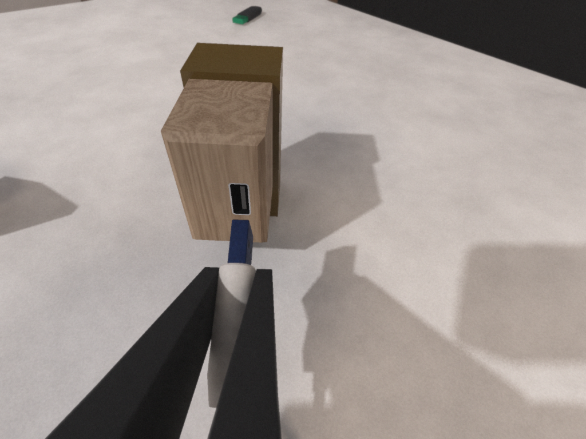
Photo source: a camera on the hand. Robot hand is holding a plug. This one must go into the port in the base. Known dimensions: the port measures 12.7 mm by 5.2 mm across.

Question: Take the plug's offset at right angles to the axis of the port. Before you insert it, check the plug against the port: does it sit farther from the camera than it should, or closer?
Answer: Closer
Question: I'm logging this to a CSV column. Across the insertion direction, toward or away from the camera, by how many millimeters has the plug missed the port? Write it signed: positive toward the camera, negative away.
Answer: 3
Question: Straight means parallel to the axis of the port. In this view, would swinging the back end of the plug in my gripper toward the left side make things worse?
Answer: No
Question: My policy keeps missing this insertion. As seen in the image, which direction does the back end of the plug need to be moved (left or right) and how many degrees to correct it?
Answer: Left, 4 degrees
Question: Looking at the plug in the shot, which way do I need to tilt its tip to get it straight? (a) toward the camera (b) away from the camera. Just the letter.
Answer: b
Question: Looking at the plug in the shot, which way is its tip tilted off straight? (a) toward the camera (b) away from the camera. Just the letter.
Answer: a
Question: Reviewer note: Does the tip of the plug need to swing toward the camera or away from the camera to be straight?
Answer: The tip needs to swing 17° away from the camera.
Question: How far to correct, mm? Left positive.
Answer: 2 mm
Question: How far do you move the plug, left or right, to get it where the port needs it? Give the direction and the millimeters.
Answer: 2 mm left
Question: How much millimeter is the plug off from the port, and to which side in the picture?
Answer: 2 mm to the right
